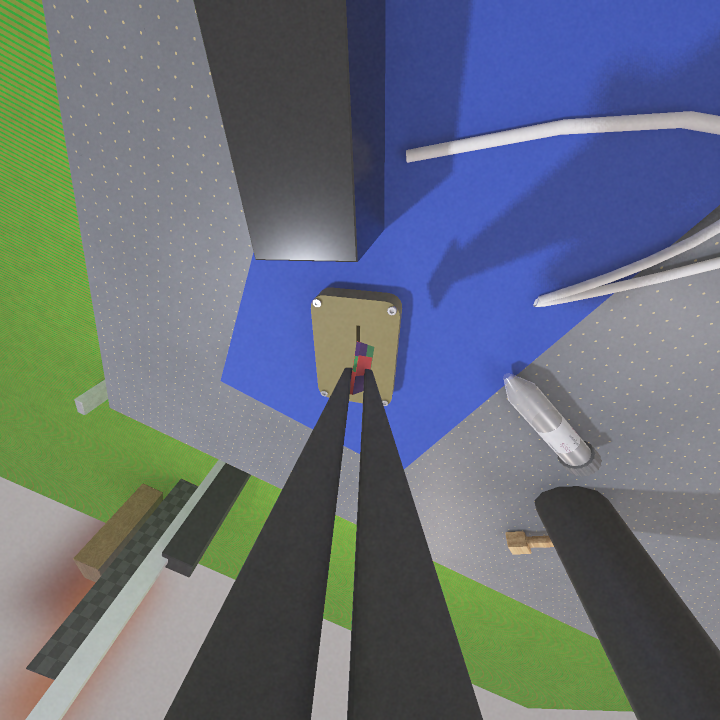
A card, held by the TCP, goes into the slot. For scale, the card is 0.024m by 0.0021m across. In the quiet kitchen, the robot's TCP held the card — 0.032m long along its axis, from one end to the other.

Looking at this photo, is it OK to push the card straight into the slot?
No. Swing the card's rear end 13° right and 33° farther from the camera, pivoting on its leading end. Shift the card 13.0 mm left and 16.2 mm farther from the camera. Then slide it straight in.
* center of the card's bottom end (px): x=369, y=367
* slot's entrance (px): x=358, y=340
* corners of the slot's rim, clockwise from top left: x=356, y=325, x=359, y=325, x=359, y=354, x=356, y=354
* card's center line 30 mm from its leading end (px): x=355, y=368
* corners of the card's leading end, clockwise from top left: x=370, y=346, x=374, y=347, x=367, y=389, x=364, y=388
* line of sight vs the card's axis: 12°
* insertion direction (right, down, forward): [0.22, -0.55, 0.81]
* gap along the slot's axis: 46.5 mm
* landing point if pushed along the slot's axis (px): x=382, y=329
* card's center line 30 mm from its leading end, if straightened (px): x=357, y=404
